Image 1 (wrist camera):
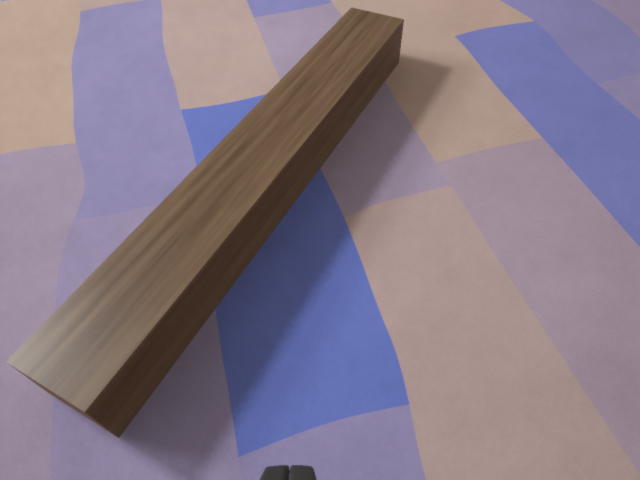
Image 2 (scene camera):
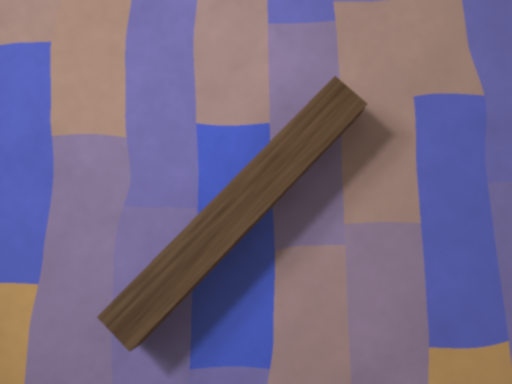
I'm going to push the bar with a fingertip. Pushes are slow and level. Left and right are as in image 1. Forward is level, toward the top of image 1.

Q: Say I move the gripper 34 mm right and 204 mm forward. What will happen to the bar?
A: It slides, and turns counterclockwise by about 10° (seen from above).

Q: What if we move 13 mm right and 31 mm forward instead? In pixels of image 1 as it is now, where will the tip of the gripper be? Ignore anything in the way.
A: (340, 356)
